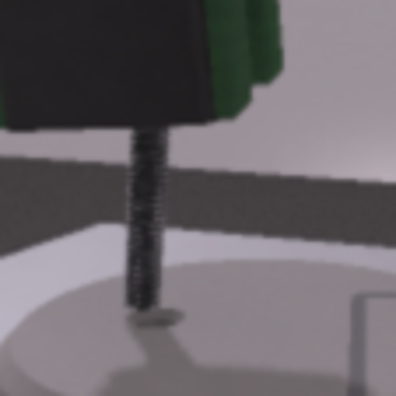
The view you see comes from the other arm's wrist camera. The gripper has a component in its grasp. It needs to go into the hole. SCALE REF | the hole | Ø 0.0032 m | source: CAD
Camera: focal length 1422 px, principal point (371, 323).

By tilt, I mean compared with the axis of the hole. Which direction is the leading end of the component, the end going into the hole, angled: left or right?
left
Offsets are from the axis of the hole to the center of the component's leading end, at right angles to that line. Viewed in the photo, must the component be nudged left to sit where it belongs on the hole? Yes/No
No
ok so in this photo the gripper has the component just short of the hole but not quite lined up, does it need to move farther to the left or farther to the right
farther to the right
